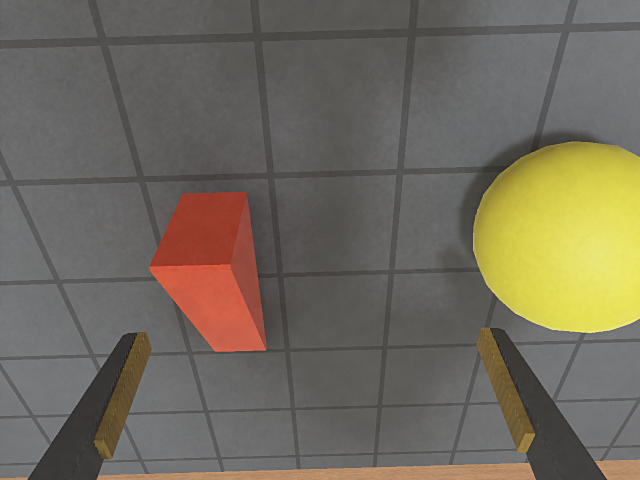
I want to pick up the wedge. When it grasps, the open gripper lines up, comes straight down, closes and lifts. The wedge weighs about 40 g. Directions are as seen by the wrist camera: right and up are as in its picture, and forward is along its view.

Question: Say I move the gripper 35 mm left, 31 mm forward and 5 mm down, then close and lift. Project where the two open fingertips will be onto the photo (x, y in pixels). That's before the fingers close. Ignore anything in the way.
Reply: (80, 335) and (343, 332)

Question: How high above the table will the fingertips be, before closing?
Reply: 39 mm

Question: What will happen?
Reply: The fingers miss it, and close on air.

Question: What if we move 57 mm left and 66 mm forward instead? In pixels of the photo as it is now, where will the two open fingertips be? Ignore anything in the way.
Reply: (71, 304) and (286, 302)

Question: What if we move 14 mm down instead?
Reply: (149, 392) and (478, 387)
